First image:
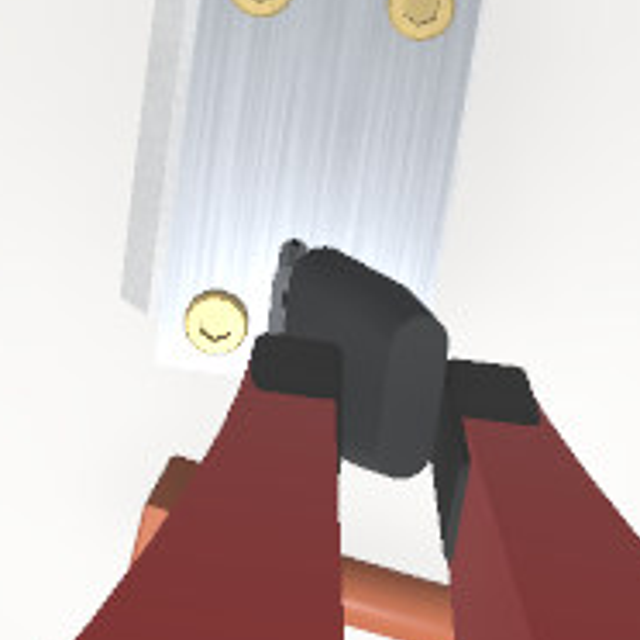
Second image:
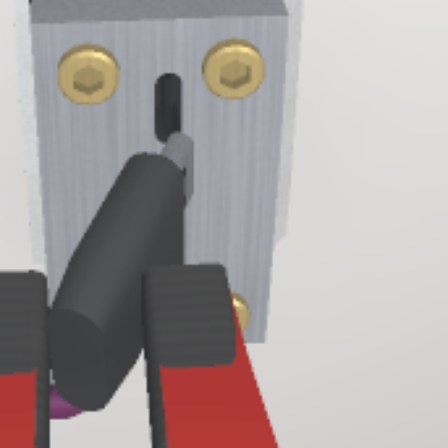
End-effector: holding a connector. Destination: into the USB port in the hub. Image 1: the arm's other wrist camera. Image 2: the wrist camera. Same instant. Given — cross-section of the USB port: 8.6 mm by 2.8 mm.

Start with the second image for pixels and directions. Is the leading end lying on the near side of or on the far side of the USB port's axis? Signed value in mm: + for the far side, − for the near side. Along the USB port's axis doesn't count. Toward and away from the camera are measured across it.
0.5
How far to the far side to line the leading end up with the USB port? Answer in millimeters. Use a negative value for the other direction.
-0.5
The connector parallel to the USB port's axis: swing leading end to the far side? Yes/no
yes
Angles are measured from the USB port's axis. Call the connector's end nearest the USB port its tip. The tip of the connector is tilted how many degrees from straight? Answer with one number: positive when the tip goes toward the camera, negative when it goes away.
+4°
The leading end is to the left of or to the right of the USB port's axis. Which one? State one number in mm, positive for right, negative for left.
0.5
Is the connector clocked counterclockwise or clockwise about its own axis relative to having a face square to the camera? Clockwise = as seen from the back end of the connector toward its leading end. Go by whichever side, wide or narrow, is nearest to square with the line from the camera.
counterclockwise
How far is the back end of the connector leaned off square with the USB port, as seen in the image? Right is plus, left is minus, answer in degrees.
-25°
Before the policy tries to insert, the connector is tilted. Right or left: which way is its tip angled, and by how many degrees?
Right, 25 degrees
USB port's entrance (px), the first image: [290, 281]
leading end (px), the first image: [280, 310]
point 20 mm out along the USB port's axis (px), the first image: [282, 359]
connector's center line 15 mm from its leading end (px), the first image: [351, 358]
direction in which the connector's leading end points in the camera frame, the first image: [-0.43, -0.14, 0.89]
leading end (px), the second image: [182, 164]
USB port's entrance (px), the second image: [168, 109]
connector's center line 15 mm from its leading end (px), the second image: [126, 271]
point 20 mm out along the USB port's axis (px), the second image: [186, 227]
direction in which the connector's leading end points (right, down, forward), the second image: [0.38, -0.56, 0.73]
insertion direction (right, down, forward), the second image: [-0.02, -0.49, 0.87]
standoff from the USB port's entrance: 9.4 mm
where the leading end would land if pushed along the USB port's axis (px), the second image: [174, 112]
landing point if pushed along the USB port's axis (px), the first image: [284, 276]
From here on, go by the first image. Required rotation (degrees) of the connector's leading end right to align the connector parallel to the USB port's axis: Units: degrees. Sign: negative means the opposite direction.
24
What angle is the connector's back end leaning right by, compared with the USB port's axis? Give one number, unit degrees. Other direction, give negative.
24
